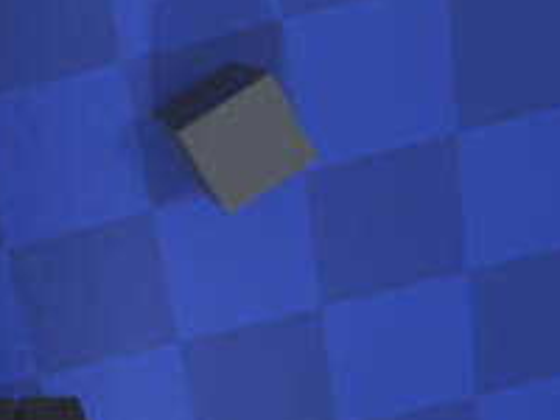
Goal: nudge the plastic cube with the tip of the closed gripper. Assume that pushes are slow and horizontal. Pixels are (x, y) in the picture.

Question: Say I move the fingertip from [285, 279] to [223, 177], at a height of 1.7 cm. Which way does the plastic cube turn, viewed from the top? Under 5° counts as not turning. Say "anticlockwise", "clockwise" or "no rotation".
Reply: clockwise

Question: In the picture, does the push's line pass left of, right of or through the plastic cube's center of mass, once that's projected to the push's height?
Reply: Left of it

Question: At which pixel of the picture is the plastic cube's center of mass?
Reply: [229, 134]
